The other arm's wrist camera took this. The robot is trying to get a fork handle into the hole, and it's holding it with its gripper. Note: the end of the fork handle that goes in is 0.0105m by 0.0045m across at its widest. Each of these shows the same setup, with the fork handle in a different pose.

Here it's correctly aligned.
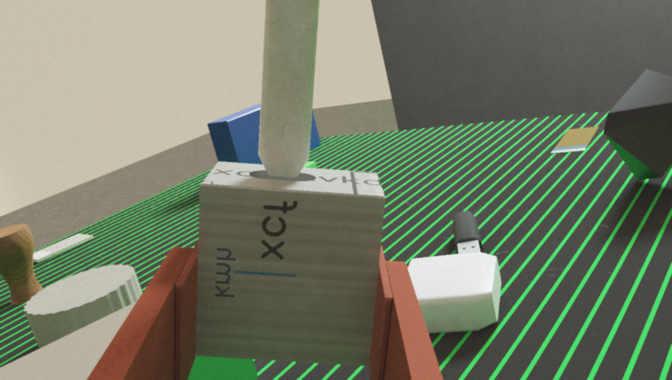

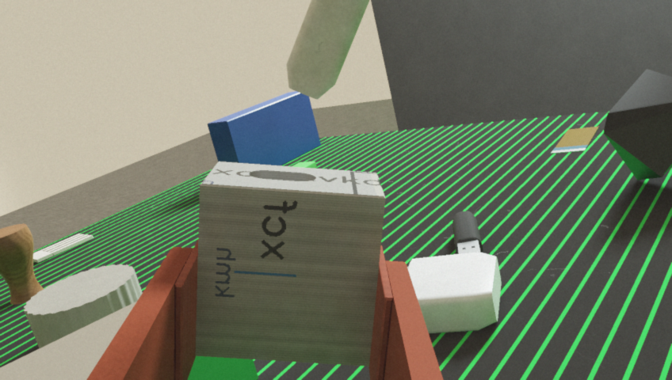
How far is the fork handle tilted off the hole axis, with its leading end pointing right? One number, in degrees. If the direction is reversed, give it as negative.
-18

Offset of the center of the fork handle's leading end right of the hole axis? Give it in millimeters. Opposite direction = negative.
+3

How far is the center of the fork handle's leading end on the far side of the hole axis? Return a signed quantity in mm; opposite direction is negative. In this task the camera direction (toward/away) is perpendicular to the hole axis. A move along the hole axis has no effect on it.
-1

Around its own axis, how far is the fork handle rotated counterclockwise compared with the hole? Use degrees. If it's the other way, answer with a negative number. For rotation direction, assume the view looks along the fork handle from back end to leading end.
0
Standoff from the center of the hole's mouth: 17 mm

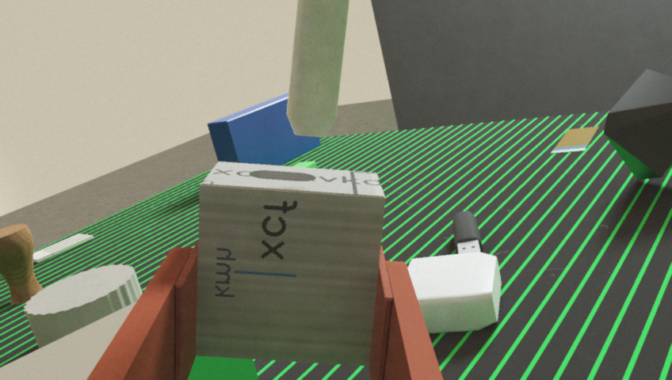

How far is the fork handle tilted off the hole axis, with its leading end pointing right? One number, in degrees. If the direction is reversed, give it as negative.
-2

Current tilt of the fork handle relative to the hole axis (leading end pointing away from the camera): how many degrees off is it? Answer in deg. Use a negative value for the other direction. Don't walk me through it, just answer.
-3

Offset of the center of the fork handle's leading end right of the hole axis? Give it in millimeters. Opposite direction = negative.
+5

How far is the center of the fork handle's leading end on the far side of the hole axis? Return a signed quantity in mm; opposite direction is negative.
-2

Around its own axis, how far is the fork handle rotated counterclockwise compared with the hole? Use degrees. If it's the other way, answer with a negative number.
+23
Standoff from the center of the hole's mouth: 9 mm
